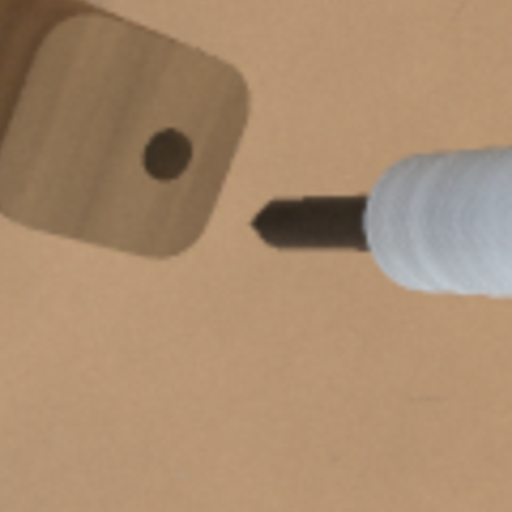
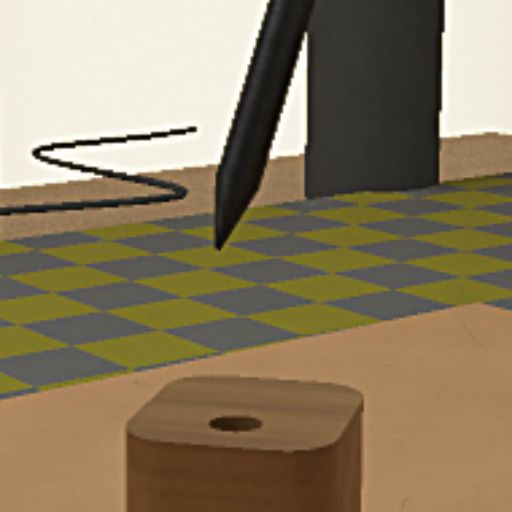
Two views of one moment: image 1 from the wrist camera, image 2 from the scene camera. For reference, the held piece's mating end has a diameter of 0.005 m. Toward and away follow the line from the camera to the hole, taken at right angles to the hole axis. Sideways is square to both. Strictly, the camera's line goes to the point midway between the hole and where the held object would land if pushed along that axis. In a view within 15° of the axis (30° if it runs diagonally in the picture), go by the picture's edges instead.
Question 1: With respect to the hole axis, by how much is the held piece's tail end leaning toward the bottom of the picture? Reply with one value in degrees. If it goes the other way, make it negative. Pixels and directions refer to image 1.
-10

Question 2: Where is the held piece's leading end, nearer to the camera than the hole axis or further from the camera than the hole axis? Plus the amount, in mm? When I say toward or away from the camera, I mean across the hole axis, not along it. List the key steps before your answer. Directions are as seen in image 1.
Image 1: tip at x=253, y=223, hole at x=167, y=155
Image 2: tip at x=217, y=249, hole at x=235, y=423
Let g be the gap along the axis, d the offset away from image 1's camera, and s the offset downward in image 1
s ≈ 2.3 mm
In image 1 it looks 10.7 mm out along the axis: 0.56 g + 0.83 d - 0.01 s = 10.7
In image 2 it looks 18.9 mm out along the axis: 0.96 g - 0.27 d + 0.11 s = 18.9
Solving: g = 19.4 mm, d = -0.2 mm
Answer: 0.2 mm nearer

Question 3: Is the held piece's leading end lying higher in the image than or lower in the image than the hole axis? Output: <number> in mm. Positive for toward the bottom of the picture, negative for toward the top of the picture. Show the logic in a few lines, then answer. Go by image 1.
Tip at x=253, y=223, hole at x=167, y=155
Gap along the axis ≈ 19.5 mm
Pushed straight in, it lands at x=157, y=172
Its miss has a component of 20.6 px toward the bottom of the picture
Scale that way ≈ 9.05 px/mm
Offset = 20.6 / 9.05 = 2.3 mm
Answer: +2.3

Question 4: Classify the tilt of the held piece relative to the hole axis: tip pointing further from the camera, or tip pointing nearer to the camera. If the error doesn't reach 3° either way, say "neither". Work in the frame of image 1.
further
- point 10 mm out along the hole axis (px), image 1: x=215, y=179
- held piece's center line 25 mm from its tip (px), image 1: x=355, y=222
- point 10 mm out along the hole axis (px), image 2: x=235, y=336
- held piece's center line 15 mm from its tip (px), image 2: x=256, y=117
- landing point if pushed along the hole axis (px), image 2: x=217, y=421

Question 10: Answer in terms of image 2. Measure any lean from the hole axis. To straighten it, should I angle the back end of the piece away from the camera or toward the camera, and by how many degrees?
Toward the camera, 13 degrees

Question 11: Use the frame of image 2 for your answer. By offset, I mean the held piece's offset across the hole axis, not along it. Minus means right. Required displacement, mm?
-2.0 mm

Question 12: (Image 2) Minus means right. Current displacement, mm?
2.0 mm
